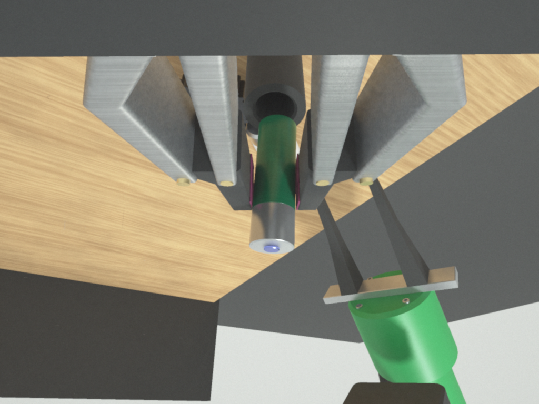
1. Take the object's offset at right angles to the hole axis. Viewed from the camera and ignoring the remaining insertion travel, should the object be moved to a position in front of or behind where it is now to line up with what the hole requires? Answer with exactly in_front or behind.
in_front

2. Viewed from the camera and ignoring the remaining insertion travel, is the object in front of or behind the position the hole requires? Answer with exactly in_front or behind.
behind

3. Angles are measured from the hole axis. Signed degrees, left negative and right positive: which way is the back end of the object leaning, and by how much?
-3°

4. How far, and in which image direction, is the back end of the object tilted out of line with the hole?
3° to the left

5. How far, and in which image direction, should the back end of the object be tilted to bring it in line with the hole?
3° to the right

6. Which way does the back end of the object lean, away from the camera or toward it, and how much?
Away from the camera, 7 degrees.

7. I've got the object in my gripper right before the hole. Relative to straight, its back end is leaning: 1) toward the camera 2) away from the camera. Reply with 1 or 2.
2

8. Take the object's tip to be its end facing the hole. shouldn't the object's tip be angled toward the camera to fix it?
no

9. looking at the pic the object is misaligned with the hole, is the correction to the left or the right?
to the left

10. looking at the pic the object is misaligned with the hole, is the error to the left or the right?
to the right

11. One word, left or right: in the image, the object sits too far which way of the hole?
right
